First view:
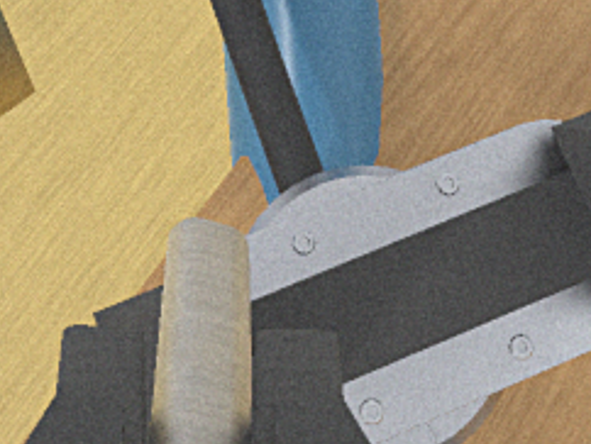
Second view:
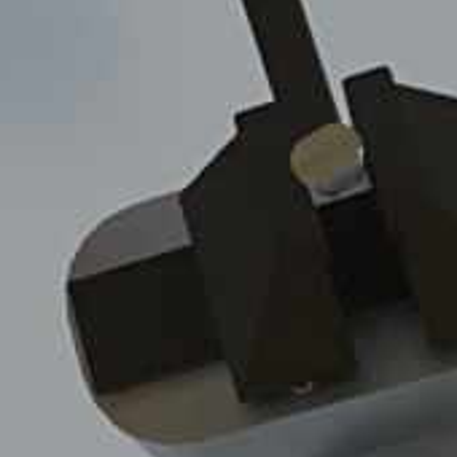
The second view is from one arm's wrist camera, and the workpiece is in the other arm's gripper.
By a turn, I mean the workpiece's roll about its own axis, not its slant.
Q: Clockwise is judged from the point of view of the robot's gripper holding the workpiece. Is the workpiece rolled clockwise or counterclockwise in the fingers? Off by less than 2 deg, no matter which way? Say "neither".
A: Clockwise

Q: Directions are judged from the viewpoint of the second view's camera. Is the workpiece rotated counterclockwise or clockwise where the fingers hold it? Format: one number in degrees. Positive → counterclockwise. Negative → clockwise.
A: 14.6
